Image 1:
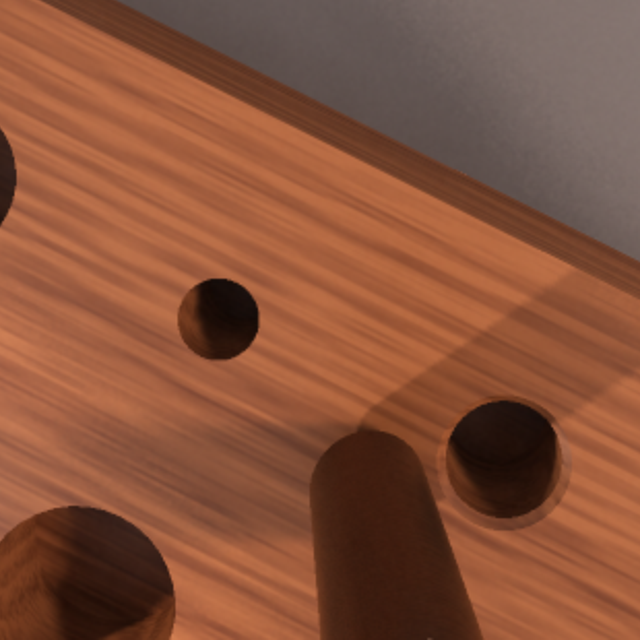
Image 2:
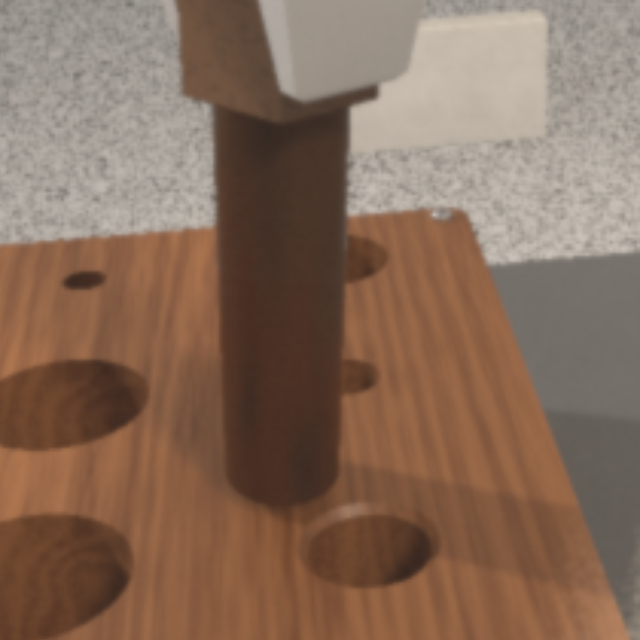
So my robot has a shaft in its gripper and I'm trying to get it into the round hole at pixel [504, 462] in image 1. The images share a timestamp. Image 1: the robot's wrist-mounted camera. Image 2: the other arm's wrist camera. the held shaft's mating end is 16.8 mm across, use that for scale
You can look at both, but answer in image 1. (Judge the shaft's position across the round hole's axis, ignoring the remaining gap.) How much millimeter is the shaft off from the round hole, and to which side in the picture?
19.6 mm to the left
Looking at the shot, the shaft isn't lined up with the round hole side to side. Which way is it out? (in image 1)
Left
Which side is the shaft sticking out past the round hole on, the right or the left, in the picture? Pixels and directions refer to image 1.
left
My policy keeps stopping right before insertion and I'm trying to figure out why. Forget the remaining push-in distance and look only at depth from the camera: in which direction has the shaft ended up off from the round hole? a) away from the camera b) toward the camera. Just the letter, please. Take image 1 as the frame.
a
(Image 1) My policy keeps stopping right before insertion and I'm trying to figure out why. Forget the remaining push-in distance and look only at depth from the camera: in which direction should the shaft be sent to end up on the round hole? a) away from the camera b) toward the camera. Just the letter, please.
b
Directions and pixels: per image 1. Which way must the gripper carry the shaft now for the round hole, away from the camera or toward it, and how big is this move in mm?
Toward the camera, 2.8 mm.
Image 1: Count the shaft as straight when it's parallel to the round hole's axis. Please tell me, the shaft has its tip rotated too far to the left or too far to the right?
Too far to the left.
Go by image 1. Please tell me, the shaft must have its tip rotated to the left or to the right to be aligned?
To the right.
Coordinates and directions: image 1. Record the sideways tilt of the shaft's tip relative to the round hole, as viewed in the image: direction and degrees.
Left, 9.0°
